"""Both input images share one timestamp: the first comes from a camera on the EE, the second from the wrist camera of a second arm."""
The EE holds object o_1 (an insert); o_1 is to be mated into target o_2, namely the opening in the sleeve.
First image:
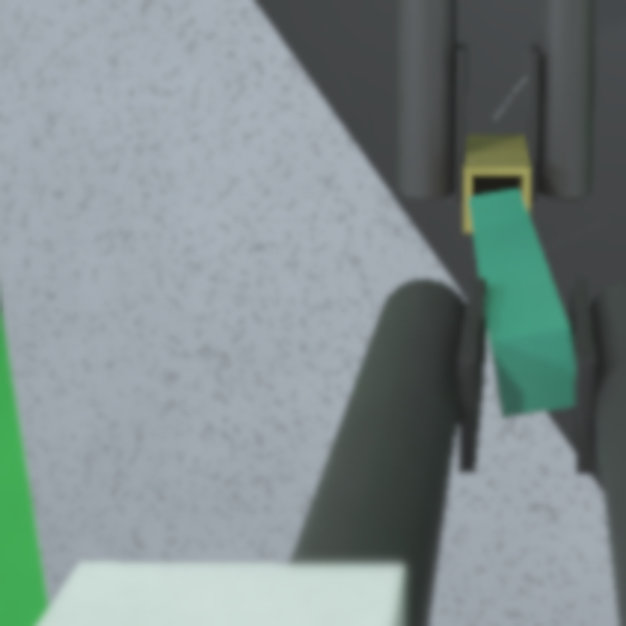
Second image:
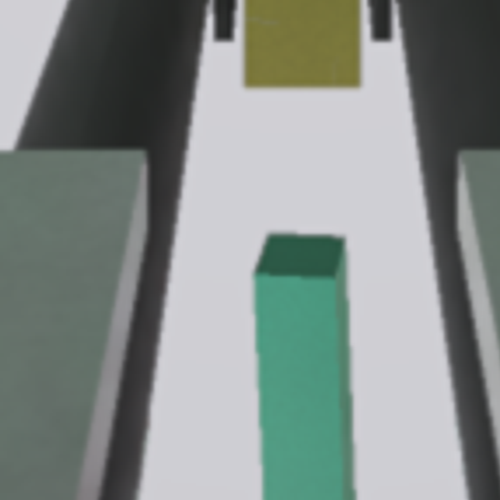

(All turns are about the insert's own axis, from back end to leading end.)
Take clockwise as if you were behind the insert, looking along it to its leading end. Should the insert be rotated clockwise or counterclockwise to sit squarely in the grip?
Clockwise

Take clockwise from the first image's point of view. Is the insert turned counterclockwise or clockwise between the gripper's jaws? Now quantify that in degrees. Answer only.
9° counterclockwise

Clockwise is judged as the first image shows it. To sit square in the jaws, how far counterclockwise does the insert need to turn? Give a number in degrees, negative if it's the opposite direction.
-9
